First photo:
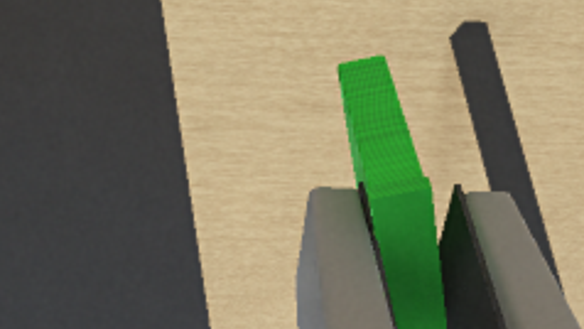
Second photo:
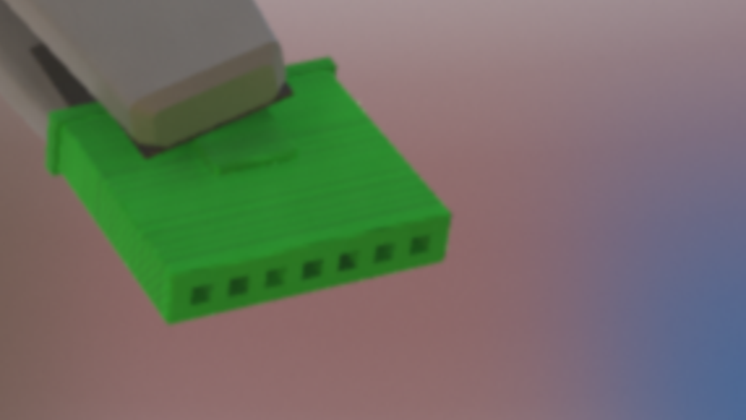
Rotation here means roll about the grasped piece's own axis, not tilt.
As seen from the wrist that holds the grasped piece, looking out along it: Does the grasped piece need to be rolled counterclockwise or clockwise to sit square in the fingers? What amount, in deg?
Clockwise, 15.3°
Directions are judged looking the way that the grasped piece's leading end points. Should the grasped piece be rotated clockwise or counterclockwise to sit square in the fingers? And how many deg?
Clockwise, 15.3°
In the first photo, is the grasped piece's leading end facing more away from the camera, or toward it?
Away
